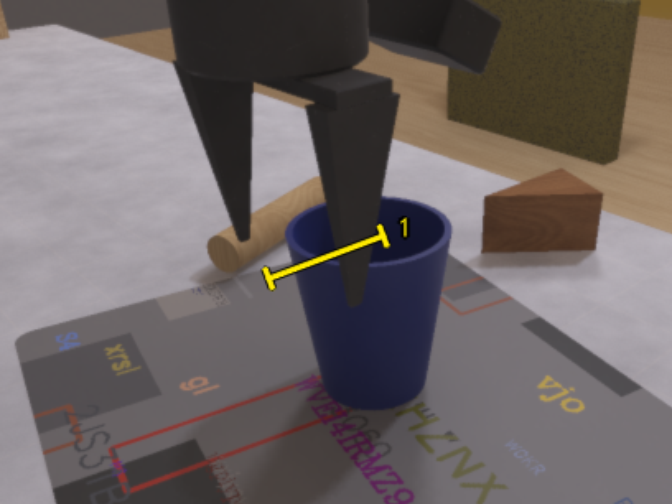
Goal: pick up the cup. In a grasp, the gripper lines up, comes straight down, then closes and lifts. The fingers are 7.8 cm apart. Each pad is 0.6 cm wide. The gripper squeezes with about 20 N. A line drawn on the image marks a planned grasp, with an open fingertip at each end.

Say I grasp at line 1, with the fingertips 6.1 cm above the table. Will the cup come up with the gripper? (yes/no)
no
